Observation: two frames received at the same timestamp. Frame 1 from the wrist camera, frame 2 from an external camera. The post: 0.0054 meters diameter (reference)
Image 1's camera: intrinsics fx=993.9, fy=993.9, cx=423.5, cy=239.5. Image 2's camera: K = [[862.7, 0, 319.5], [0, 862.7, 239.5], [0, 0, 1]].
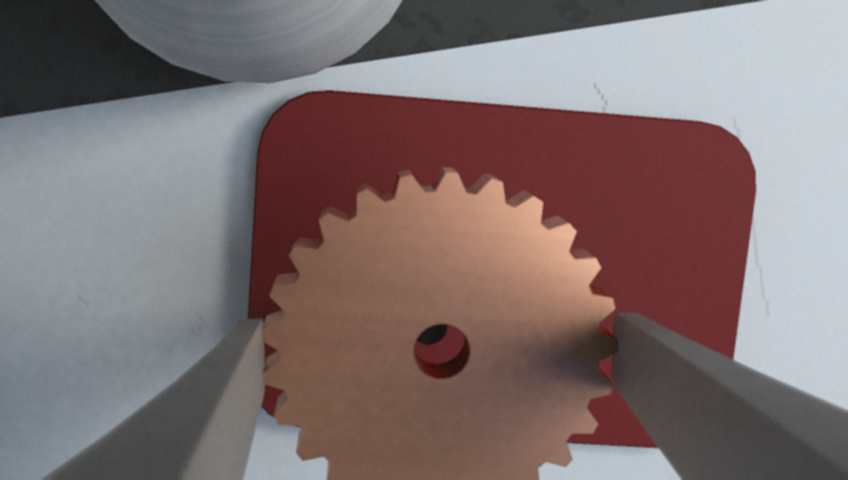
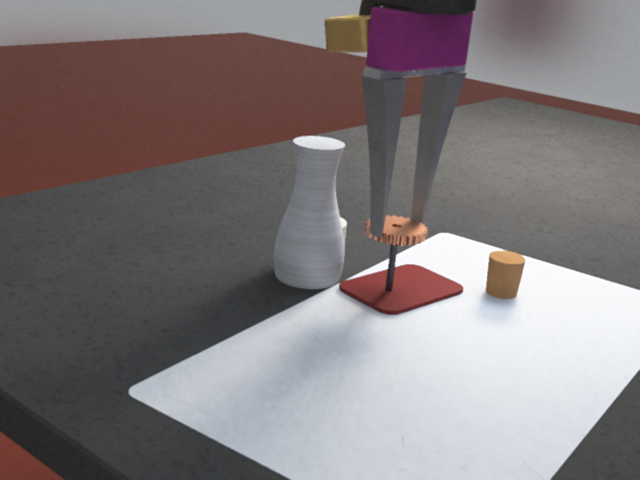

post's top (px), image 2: x=394, y=244
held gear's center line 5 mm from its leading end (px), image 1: x=440, y=347
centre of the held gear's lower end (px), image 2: x=395, y=234
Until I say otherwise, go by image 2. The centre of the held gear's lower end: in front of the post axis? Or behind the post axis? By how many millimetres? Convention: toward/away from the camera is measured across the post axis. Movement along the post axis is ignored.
behind, 0.7 mm
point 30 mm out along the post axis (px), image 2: x=399, y=206
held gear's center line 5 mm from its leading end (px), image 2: x=396, y=228
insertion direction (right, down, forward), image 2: [-0.09, 0.93, 0.35]
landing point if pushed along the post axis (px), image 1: x=432, y=323
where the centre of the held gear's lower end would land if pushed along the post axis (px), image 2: x=394, y=244
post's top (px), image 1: x=428, y=326
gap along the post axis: 7.7 mm
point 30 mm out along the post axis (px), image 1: x=448, y=391
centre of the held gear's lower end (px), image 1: x=437, y=337
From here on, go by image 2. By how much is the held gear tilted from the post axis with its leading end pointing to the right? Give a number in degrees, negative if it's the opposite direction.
-0.2
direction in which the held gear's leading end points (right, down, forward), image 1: [-0.07, -0.16, 0.98]
